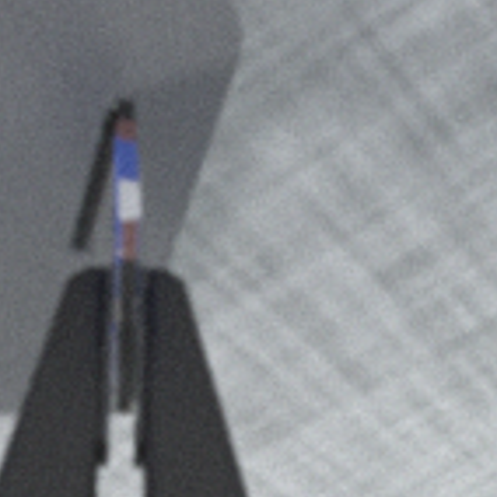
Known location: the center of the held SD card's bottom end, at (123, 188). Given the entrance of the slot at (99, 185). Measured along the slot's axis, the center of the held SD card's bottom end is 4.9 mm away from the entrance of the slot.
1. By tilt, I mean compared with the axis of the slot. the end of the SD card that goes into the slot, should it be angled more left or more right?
left
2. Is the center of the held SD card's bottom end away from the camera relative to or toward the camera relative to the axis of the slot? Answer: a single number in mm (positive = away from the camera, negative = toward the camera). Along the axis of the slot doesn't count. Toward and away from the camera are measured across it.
-3.0
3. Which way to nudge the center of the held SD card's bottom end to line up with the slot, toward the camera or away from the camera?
Away
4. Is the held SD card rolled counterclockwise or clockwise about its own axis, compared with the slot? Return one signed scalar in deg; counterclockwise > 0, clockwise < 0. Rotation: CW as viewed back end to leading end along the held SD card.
10
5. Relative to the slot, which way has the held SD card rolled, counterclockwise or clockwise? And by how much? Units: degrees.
Counterclockwise, 10 deg
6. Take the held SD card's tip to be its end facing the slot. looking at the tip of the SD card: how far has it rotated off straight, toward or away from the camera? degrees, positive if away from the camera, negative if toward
+19°
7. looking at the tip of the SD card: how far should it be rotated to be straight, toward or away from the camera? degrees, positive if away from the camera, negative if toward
-19°
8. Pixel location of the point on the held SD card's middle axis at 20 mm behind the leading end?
(125, 265)
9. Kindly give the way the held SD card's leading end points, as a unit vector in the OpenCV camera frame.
[-0.08, -0.45, 0.89]
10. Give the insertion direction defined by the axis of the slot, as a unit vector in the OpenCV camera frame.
[-0.23, -0.69, 0.69]
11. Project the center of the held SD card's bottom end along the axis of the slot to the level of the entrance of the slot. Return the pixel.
(116, 162)
